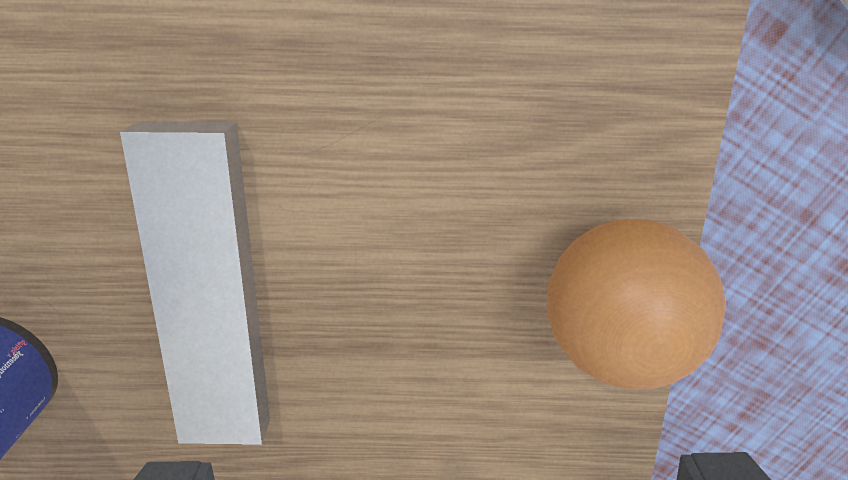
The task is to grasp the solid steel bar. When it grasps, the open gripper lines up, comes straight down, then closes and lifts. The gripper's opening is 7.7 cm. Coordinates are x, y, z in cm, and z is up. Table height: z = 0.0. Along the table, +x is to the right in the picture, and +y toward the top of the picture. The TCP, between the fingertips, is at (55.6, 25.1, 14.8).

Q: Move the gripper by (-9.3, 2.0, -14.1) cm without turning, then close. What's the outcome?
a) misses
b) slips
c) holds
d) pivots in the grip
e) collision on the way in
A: d
